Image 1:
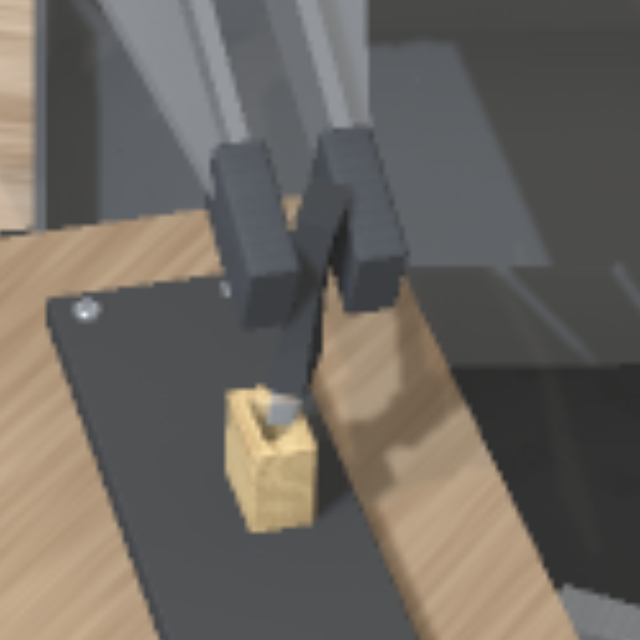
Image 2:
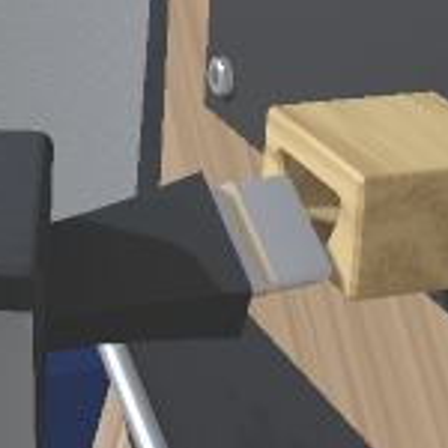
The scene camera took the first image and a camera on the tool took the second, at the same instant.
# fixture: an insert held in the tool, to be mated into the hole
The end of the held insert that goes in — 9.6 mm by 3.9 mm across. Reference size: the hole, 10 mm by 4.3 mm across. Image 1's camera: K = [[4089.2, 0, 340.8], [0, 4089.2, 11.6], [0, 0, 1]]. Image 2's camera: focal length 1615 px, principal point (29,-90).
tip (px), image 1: (285,408)
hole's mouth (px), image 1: (271,417)
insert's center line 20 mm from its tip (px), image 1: (304,304)
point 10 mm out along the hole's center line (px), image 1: (273,365)
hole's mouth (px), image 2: (306,200)
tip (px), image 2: (306,236)
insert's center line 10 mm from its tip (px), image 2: (183,260)
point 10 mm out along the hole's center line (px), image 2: (185,213)
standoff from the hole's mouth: 0.4 mm
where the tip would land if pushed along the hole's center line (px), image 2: (310,235)
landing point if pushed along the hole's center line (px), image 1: (285,410)
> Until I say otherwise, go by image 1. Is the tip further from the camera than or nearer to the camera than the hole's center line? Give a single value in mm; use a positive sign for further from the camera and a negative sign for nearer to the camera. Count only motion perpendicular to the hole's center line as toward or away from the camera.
+1.7
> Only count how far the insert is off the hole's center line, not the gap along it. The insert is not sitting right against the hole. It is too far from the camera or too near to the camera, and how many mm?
Too far from the camera, by 1.7 mm.
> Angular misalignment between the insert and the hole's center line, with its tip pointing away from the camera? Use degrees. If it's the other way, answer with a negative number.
+1
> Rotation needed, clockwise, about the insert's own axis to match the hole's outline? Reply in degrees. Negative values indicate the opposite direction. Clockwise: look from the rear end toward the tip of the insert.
-29
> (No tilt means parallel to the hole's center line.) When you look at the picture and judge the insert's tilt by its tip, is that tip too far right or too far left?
The tip is too far left.
